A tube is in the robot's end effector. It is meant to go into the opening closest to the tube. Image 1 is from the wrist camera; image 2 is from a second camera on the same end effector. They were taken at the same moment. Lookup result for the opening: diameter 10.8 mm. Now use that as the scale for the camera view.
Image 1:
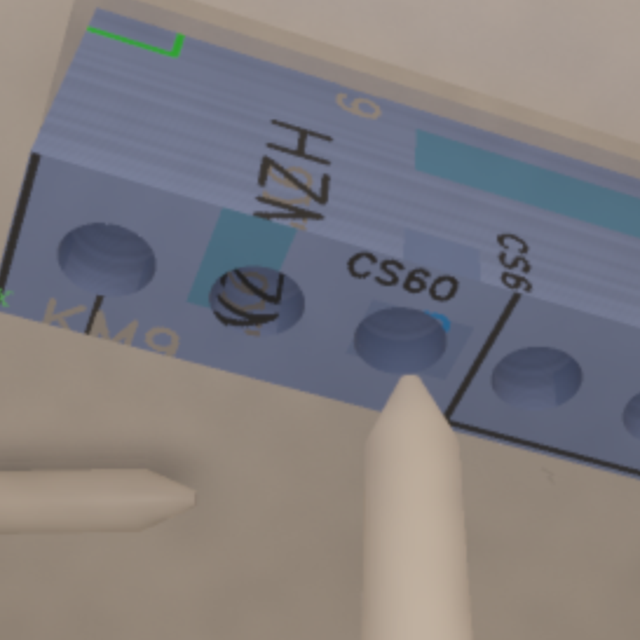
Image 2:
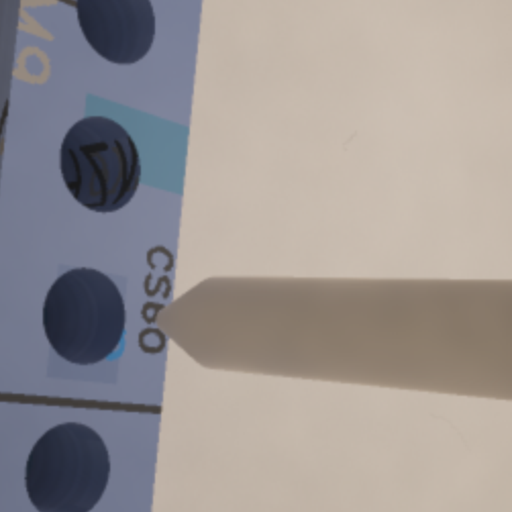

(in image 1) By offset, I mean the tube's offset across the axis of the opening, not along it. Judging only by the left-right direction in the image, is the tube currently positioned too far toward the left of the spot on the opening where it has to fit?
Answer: No

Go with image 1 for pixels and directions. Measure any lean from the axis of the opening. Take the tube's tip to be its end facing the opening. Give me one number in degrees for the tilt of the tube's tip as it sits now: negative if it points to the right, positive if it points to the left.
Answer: +2.1°

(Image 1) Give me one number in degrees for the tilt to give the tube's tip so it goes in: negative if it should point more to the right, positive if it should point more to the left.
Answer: -2.1°

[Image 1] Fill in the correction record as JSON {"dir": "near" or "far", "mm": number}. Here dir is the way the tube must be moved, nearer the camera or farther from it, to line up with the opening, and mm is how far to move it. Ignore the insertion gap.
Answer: {"dir": "far", "mm": 3.6}
